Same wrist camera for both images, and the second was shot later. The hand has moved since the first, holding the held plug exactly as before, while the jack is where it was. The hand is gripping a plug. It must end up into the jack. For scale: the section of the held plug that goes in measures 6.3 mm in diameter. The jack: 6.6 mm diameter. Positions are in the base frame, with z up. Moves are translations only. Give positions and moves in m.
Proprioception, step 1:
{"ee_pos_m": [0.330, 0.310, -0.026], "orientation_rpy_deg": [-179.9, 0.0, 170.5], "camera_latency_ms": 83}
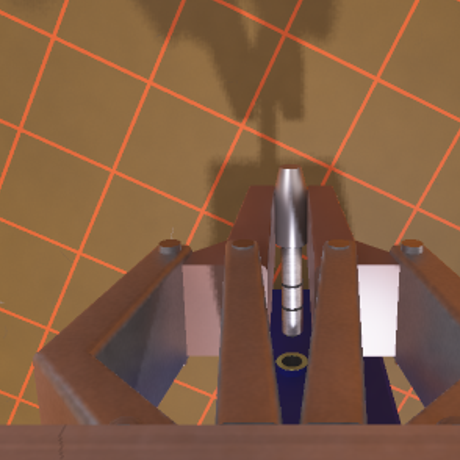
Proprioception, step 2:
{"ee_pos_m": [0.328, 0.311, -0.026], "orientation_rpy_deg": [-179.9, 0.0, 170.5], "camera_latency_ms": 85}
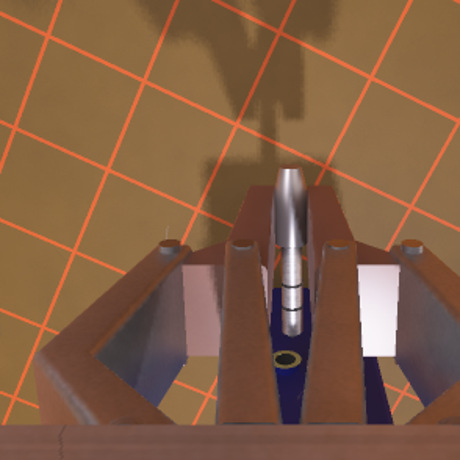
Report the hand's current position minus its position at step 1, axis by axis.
[-0.002, 0.001, 0.000]
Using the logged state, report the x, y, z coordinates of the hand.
[0.328, 0.311, -0.026]
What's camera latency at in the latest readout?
85 ms
